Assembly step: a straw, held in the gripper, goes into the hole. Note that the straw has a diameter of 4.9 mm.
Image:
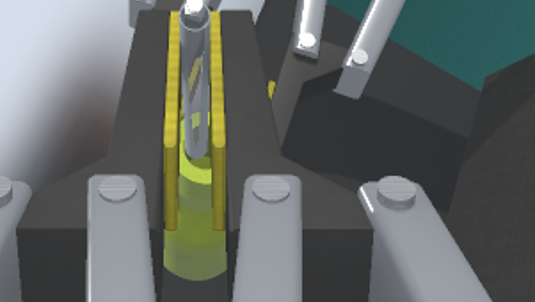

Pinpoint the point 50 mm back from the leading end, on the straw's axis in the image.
x=195, y=74
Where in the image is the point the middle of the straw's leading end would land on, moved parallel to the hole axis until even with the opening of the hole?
x=194, y=166
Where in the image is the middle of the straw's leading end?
x=196, y=147
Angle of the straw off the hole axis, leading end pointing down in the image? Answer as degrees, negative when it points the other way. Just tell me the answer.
0
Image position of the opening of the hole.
x=205, y=146
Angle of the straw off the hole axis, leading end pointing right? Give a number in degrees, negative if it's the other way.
+1
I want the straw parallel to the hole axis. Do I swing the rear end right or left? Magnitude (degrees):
right, 1°
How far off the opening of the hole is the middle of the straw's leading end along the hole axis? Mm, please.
Unclear from nearly end-on: roughly 0 to 23 mm. A look from the side would help.
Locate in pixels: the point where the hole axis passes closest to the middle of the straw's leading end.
x=207, y=127
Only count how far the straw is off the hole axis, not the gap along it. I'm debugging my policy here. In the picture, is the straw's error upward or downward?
Downward
